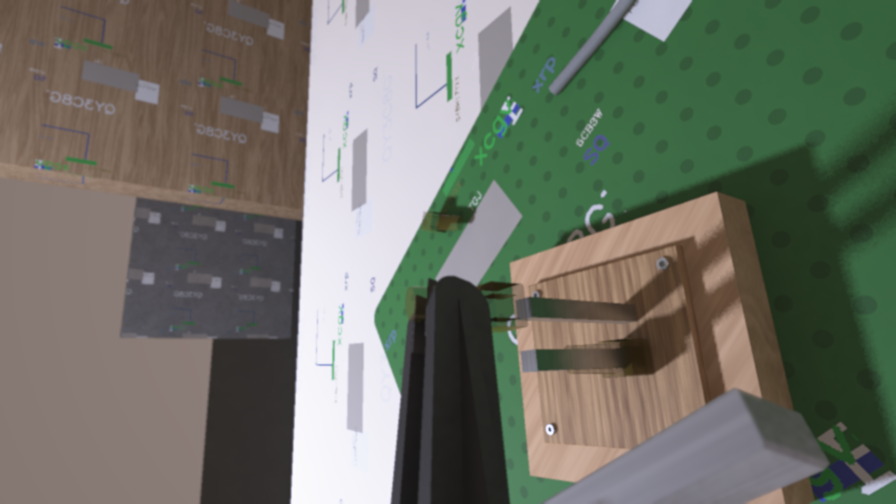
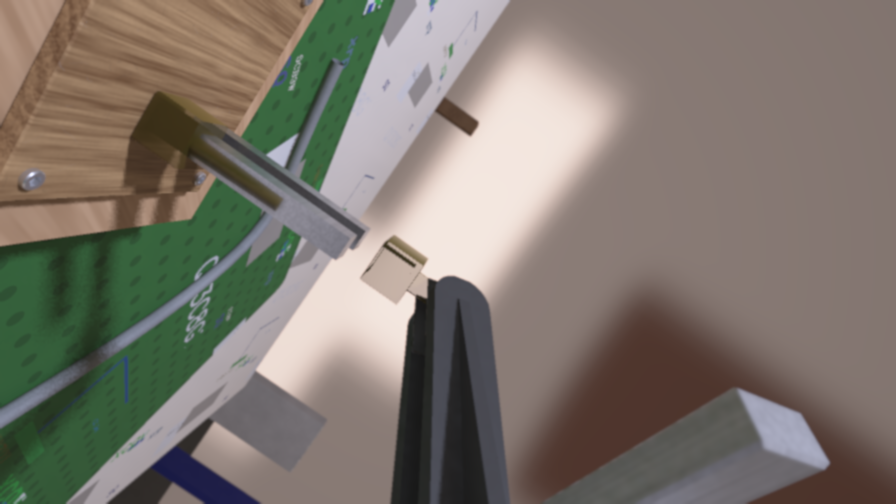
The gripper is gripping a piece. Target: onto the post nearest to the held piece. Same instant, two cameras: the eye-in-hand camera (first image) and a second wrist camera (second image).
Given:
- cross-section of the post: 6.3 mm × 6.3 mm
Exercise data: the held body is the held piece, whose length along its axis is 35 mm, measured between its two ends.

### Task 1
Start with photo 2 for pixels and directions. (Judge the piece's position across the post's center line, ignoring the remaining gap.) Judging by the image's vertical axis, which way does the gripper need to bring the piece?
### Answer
Up
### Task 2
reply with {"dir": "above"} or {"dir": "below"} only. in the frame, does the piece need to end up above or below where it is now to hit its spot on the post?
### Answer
{"dir": "above"}
